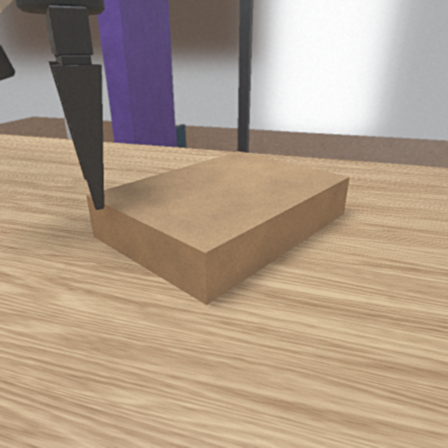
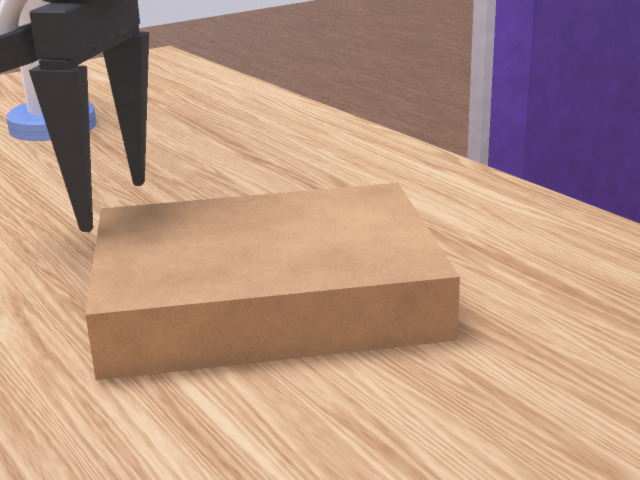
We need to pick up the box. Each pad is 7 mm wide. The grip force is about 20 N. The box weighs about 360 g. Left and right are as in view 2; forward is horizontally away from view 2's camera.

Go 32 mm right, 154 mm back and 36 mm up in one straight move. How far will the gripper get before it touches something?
All the way
